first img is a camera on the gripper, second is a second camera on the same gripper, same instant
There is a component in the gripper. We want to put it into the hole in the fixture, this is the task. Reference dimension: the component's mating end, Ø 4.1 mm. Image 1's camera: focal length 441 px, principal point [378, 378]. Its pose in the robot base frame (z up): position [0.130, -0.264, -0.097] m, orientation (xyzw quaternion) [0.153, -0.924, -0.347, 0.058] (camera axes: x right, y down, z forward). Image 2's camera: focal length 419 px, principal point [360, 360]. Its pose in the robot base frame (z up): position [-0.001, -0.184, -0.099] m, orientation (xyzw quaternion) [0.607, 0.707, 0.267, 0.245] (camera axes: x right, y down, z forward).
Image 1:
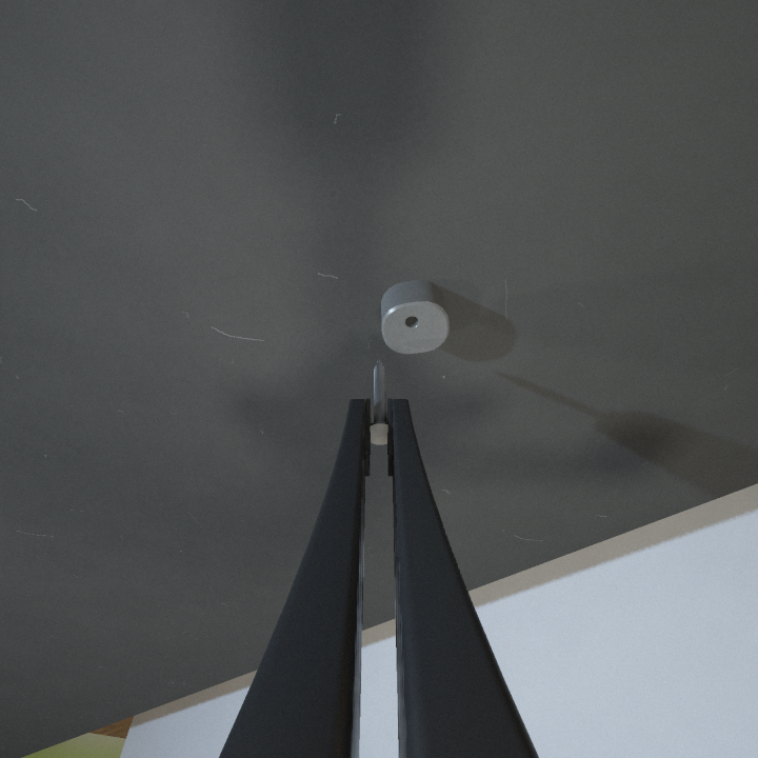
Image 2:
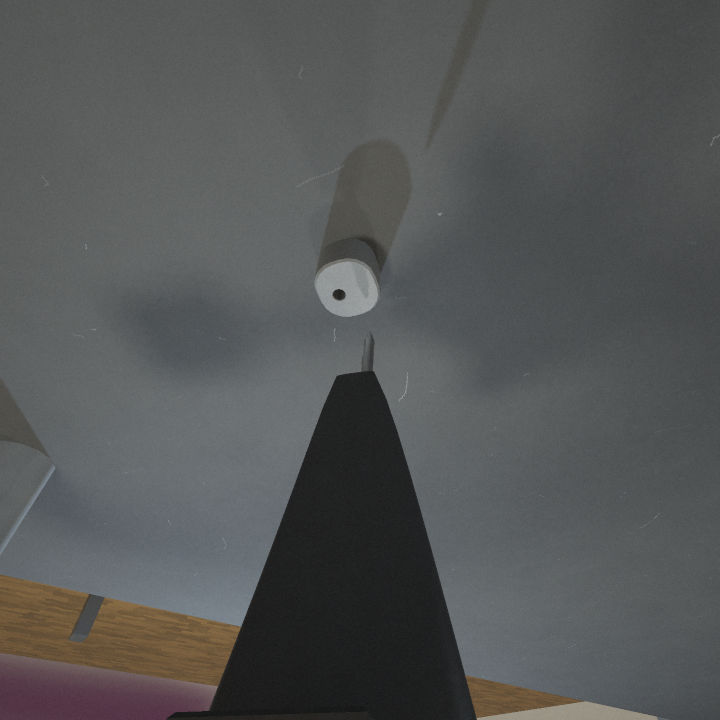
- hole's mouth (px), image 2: [339, 295]
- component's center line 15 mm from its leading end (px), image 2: [367, 358]
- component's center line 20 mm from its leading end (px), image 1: [379, 395]
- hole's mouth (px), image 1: [412, 322]
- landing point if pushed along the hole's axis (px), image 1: [379, 344]

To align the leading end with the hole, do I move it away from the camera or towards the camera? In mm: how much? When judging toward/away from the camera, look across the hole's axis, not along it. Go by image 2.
9.4 mm towards
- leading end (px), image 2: [370, 332]
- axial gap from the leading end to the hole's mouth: 9.7 mm
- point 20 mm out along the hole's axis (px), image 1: [415, 355]
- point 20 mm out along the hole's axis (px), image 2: [335, 327]
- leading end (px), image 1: [379, 359]

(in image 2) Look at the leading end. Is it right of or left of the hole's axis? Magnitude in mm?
12.5 mm right

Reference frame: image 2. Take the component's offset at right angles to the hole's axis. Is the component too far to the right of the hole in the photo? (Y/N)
Y

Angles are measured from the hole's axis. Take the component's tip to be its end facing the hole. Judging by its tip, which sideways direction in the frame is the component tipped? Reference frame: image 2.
Right
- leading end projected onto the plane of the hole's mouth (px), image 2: [370, 316]

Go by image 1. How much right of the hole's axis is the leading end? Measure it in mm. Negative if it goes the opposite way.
-12.7

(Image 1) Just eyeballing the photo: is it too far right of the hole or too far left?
It's too far left.
